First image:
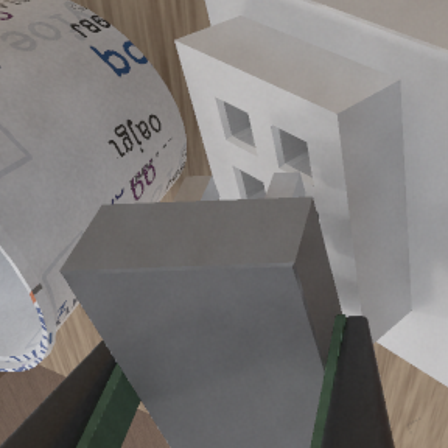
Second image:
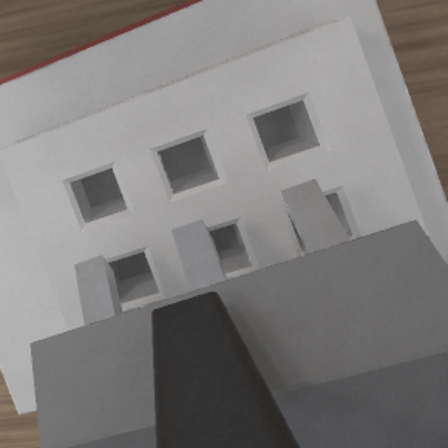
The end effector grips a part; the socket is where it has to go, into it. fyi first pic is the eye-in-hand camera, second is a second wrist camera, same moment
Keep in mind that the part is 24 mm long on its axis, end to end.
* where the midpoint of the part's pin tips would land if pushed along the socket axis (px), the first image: (300, 229)
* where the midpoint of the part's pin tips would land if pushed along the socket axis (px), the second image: (202, 248)
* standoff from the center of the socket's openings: 6.4 mm
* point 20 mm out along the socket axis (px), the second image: (222, 249)
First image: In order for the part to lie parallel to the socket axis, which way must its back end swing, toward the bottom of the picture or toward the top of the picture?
up
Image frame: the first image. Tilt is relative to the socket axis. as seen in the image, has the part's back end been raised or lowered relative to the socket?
it's been lowered.
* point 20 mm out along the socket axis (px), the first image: (165, 276)
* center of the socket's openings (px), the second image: (204, 209)
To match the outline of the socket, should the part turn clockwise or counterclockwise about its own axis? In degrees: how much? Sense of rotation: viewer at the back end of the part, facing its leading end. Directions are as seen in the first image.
4 degrees clockwise
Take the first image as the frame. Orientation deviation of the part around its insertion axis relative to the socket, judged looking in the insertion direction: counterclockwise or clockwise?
counterclockwise
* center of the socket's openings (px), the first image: (277, 207)
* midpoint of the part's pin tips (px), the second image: (206, 262)
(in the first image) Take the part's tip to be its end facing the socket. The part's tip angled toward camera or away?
away
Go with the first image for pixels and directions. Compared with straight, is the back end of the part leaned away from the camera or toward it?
Toward the camera
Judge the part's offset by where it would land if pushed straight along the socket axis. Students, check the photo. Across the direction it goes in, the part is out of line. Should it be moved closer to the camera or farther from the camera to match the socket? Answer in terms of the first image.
Farther
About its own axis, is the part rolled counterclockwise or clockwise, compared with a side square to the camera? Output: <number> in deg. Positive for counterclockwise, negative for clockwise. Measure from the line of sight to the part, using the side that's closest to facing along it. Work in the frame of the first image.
27
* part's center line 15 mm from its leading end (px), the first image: (243, 324)
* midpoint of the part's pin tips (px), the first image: (268, 250)
